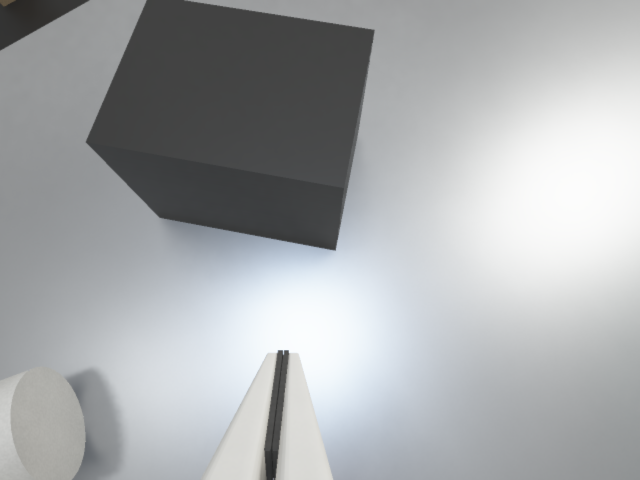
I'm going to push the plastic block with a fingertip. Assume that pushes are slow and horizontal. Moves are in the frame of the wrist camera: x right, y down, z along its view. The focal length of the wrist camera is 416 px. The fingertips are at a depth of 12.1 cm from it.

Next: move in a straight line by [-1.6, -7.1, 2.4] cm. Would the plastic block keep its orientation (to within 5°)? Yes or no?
Yes

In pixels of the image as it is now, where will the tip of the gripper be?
[244, 139]

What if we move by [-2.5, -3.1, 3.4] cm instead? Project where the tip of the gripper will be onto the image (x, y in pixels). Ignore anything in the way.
[224, 254]

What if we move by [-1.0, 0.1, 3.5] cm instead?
[265, 339]

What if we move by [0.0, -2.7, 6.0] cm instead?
[296, 261]

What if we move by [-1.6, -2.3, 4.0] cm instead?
[251, 273]

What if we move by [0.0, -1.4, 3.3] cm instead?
[291, 300]
